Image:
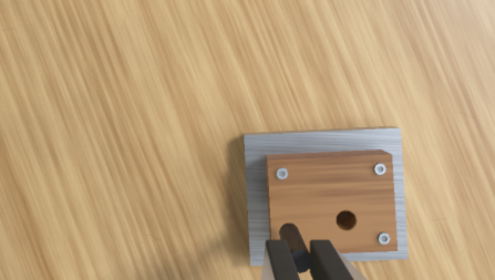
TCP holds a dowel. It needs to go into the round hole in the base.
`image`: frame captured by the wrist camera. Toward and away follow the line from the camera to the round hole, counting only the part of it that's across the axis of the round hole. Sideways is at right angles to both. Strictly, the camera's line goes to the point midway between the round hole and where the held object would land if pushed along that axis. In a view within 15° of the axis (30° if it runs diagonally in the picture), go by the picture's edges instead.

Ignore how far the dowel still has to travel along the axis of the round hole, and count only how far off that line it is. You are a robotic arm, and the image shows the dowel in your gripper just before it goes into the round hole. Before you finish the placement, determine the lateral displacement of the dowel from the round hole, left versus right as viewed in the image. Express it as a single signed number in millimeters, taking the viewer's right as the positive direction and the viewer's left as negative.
-21.6 mm
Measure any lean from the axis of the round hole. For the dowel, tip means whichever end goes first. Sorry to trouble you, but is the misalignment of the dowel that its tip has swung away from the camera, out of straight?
No
